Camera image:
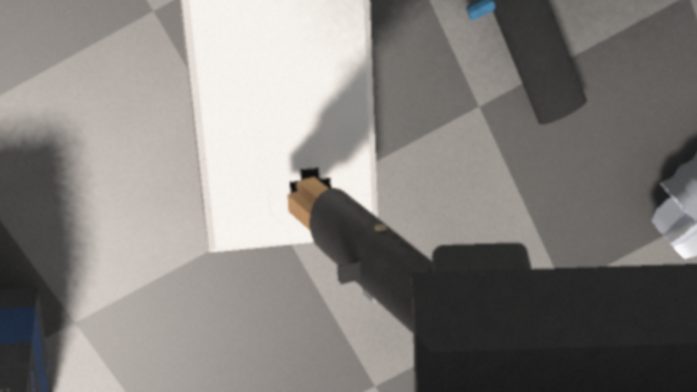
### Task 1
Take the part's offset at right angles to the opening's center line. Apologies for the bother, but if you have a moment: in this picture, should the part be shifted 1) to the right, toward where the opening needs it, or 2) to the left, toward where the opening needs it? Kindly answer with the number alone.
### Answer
1
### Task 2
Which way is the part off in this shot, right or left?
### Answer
It's off to the left.
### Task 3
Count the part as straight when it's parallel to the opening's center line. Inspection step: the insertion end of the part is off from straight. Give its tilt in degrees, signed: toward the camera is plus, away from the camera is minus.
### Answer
5°
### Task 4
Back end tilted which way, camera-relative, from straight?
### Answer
Away from the camera.
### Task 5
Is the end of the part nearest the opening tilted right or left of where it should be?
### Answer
left
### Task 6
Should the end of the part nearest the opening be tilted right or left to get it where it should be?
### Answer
right
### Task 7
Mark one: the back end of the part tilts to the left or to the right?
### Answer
right
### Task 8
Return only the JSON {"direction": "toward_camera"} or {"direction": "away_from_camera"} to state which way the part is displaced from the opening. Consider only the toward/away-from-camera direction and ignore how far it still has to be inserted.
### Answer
{"direction": "toward_camera"}
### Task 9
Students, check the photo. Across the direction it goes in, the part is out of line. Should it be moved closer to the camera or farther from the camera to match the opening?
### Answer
Farther
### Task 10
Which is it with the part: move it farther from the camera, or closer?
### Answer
Move it farther from the camera, 1.2 mm.
